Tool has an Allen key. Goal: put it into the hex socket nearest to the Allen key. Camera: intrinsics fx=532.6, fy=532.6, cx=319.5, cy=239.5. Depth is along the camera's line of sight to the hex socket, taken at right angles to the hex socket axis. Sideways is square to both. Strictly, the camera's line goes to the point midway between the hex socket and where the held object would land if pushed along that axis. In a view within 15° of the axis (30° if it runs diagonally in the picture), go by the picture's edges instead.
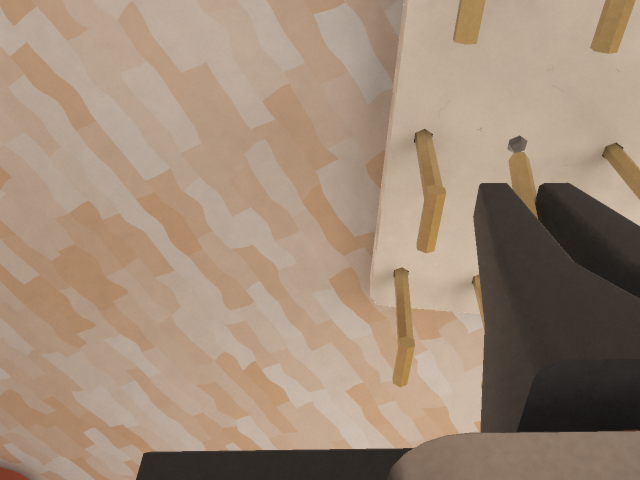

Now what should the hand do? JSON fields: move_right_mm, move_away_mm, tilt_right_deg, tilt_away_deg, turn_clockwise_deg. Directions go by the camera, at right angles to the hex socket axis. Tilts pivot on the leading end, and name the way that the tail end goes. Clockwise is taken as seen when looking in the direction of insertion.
{"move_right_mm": 1.3, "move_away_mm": 6.2, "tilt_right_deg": 7, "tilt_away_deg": 2, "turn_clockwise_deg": -19}
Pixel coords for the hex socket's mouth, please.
[517, 144]
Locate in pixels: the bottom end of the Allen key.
[518, 159]
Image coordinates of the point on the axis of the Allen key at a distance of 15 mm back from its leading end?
[524, 192]
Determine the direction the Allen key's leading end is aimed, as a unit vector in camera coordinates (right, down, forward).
[0.20, -0.59, 0.78]
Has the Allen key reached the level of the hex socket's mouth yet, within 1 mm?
no
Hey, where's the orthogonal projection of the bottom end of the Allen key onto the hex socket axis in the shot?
[533, 176]
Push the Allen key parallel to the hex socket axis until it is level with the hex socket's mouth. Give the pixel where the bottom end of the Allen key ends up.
[503, 129]
